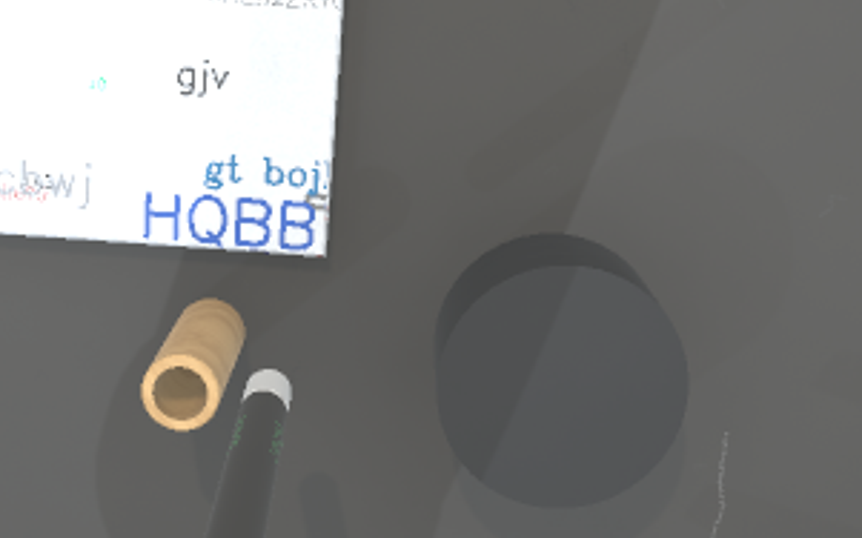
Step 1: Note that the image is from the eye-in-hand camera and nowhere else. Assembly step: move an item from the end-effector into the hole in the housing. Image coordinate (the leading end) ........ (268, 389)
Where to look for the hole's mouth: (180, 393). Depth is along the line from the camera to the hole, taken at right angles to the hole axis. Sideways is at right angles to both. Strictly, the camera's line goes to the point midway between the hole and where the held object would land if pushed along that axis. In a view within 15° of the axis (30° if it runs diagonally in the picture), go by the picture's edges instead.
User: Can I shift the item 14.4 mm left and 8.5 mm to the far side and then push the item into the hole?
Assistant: Yes. It's already straight, so go ahead.
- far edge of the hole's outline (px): (170, 418)
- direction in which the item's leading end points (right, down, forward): [0.00, -0.25, 0.97]
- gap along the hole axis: 4.6 mm
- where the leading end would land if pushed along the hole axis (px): (271, 382)
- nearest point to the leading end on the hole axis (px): (176, 401)
